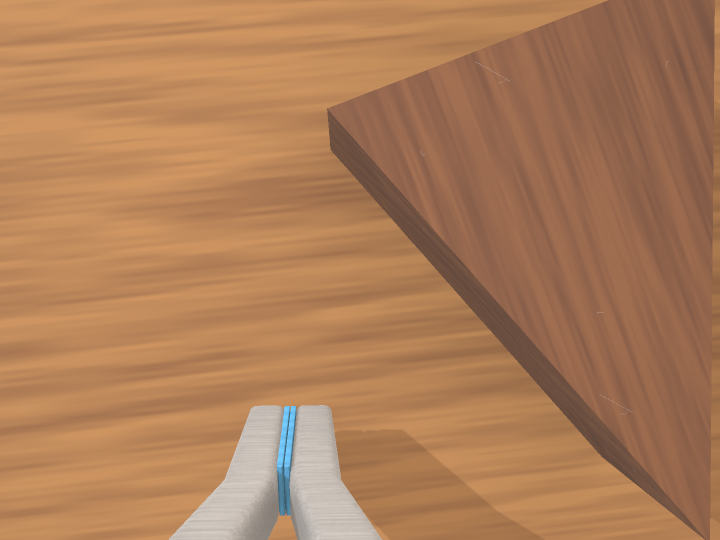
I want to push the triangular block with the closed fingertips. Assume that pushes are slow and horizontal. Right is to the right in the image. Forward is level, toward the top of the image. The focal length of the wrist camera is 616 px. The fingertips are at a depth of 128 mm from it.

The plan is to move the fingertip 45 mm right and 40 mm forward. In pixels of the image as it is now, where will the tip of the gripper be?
[509, 234]

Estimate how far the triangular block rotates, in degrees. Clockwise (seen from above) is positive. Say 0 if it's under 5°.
0

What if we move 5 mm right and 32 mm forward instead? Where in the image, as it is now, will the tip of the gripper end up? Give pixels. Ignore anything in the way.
[317, 276]
